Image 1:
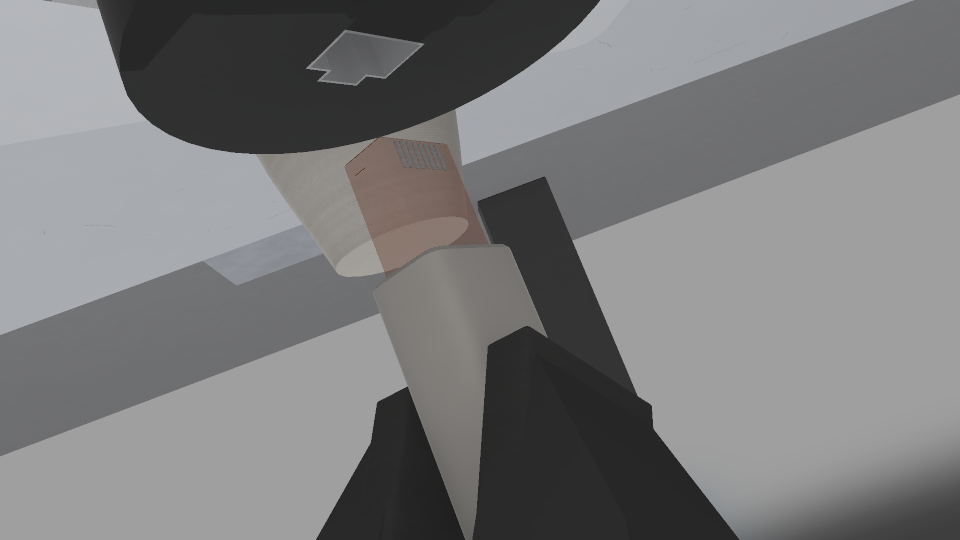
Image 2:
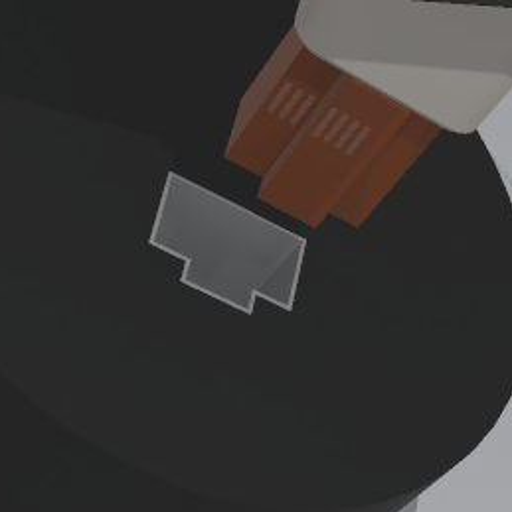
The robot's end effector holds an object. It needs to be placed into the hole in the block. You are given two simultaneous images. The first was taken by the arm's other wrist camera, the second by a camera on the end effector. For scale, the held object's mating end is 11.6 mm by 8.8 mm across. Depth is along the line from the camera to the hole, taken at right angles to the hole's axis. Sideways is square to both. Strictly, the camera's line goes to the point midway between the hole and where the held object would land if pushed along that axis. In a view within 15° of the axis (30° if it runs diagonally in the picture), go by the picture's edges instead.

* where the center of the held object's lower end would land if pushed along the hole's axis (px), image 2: (226,250)

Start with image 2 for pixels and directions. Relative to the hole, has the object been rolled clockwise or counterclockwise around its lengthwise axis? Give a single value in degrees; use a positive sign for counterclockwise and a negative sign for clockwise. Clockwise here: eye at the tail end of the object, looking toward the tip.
-2

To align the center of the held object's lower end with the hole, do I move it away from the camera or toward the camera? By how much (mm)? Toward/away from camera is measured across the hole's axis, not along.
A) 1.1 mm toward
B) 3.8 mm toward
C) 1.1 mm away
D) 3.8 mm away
C

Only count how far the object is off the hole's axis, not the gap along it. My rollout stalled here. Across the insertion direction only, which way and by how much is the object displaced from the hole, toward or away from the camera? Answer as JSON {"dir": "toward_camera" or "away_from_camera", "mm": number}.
{"dir": "toward_camera", "mm": 1.1}
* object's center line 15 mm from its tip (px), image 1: (440,265)
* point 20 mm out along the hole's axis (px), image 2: (345,103)

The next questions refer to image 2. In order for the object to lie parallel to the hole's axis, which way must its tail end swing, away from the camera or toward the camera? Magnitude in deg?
1° toward
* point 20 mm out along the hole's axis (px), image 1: (423,202)
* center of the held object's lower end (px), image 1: (396,153)
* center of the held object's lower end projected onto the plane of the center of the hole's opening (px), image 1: (360,60)
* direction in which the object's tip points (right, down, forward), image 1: [-0.37, -0.90, 0.24]
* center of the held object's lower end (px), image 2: (298,165)
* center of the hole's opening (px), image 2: (230,241)
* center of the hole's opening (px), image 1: (366,55)
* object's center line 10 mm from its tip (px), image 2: (359,86)
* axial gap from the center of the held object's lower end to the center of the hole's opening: 13.0 mm

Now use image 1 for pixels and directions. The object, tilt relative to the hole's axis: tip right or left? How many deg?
1° left

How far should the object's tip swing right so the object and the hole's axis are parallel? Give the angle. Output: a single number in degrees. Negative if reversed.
+1

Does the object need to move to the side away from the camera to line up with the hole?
No

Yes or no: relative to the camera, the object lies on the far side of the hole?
Yes
